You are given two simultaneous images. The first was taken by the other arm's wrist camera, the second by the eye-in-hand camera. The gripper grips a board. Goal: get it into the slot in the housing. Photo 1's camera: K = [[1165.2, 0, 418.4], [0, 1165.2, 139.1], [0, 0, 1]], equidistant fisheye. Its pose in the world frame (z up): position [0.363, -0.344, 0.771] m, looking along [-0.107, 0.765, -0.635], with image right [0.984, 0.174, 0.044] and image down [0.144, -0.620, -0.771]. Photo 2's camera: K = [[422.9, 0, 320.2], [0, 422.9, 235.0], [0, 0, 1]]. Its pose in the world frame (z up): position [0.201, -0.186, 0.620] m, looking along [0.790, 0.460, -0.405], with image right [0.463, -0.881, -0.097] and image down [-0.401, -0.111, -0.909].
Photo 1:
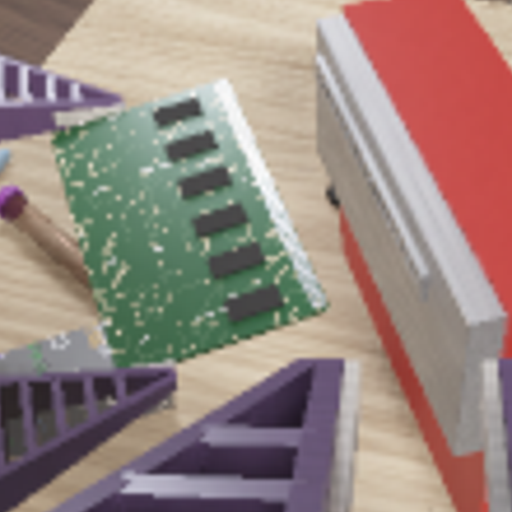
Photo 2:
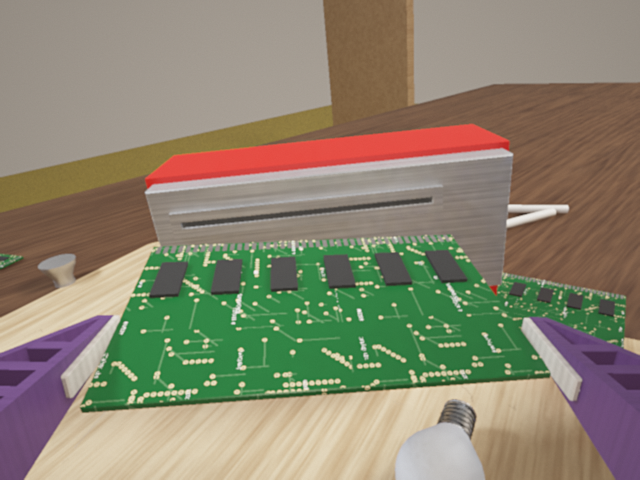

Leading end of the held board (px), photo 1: (274, 184)
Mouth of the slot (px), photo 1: (362, 167)
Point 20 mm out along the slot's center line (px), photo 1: (289, 181)
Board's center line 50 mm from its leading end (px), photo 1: (91, 243)
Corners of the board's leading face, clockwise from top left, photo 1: (229, 82), (327, 300), (328, 304), (229, 86)
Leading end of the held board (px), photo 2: (307, 242)
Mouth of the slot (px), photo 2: (306, 212)
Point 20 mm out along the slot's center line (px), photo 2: (307, 236)
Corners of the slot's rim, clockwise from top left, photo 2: (186, 222), (427, 197), (427, 203), (187, 227)
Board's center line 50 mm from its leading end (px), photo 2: (326, 378)
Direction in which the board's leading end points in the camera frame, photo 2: [-0.10, -0.50, 0.86]
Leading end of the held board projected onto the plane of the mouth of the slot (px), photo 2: (306, 212)
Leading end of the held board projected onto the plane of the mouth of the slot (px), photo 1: (362, 166)
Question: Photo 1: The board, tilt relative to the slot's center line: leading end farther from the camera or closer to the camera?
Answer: Closer
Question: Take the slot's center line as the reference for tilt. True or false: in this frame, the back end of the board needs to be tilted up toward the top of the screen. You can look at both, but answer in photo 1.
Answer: True
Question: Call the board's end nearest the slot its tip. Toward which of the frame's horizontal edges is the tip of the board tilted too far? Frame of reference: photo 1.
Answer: Toward the top edge
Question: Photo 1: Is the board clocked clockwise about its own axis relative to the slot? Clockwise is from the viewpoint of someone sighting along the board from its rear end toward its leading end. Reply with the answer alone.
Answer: Yes
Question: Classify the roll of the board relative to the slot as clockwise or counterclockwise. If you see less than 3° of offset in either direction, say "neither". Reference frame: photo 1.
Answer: Clockwise
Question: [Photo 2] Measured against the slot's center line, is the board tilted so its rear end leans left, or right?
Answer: Right
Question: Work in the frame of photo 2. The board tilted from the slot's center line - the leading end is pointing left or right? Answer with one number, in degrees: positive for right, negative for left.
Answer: -4
